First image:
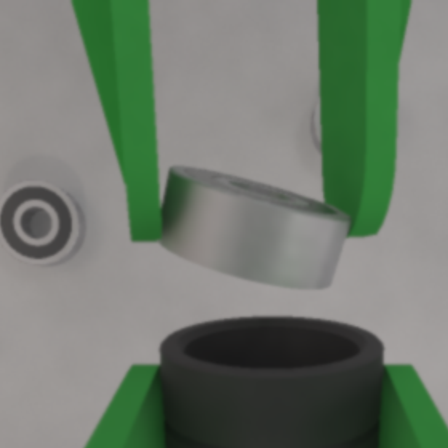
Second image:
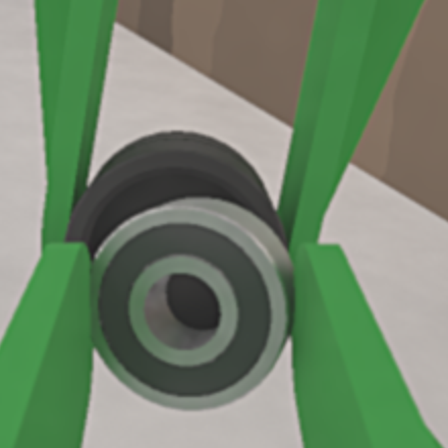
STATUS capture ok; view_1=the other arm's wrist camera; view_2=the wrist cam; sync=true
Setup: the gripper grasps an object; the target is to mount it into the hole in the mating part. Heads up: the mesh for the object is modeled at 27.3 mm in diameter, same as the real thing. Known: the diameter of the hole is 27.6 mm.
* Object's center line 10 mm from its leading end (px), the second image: (182, 311)
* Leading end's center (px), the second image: (200, 295)

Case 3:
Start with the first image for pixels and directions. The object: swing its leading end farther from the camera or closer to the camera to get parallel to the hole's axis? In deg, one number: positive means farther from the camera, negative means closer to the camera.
-4

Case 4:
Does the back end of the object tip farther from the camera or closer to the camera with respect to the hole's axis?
Closer

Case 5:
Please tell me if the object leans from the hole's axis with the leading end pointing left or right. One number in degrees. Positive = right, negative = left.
-15

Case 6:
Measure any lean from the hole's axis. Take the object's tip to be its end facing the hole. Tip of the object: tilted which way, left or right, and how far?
15° to the left
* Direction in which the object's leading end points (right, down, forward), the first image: [-0.26, 0.89, 0.36]
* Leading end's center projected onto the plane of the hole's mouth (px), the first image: (246, 340)
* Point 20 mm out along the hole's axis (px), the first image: (271, 208)
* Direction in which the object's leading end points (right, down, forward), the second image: [0.28, -0.20, 0.94]
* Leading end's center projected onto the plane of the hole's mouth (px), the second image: (199, 268)

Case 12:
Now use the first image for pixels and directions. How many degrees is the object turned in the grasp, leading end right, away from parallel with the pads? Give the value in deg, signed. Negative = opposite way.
-14
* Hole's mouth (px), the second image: (174, 263)
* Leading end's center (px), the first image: (245, 258)
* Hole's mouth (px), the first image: (271, 340)

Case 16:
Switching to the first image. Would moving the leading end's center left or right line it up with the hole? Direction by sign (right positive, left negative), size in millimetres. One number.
4.0
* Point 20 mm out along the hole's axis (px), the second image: (171, 306)
